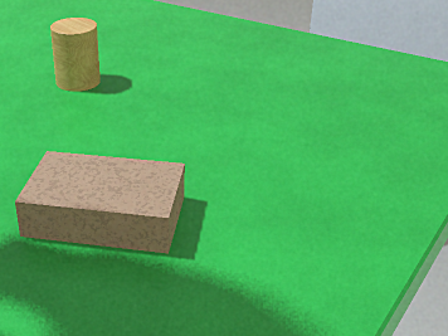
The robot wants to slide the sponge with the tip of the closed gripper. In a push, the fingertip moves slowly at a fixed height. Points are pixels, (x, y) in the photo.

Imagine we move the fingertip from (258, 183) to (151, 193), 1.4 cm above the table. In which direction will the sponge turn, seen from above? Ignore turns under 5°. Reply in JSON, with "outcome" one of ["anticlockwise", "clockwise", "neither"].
{"outcome": "neither"}
